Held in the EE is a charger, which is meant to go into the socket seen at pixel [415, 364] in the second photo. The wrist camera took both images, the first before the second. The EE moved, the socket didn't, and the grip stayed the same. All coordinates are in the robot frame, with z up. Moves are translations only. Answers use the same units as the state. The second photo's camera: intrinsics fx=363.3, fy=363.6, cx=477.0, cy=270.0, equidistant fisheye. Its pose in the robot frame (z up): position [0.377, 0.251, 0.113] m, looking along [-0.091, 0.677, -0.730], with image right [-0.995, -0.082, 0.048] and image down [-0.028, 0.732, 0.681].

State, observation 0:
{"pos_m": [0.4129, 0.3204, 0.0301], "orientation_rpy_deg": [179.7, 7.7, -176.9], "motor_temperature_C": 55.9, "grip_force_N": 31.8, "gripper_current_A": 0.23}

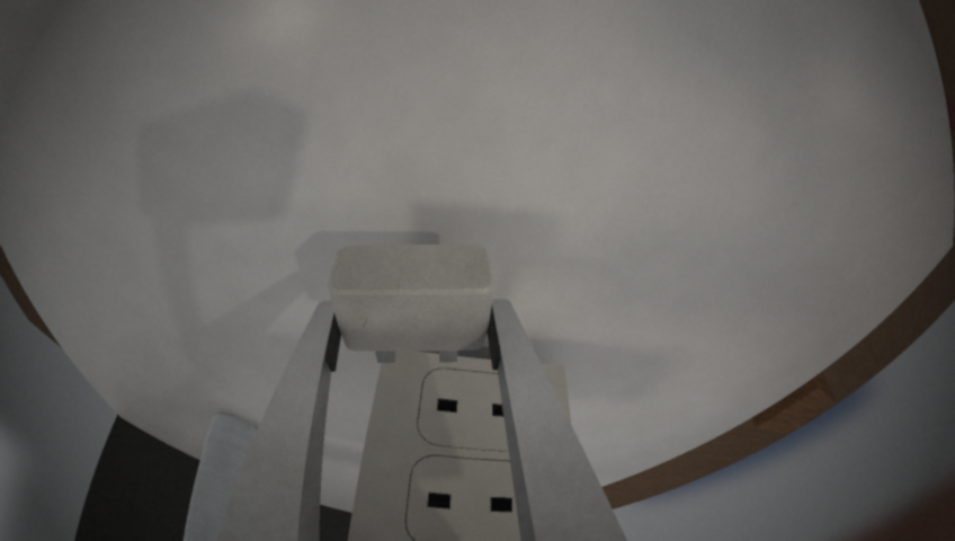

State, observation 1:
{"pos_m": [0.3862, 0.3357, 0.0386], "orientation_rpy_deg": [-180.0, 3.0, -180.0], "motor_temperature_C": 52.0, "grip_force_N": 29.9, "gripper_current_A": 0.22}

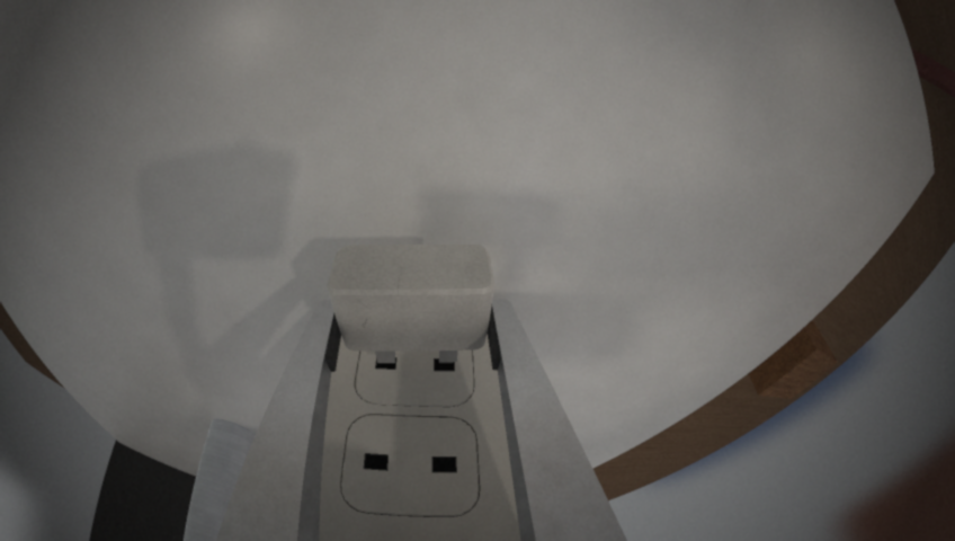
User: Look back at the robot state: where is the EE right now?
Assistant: [0.3862, 0.3357, 0.0386]

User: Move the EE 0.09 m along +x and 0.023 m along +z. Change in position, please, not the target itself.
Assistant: [0.0900, 0.0000, 0.0230]

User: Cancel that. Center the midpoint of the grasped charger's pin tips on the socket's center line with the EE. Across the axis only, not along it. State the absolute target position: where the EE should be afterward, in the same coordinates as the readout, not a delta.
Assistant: [0.3874, 0.3357, 0.0369]
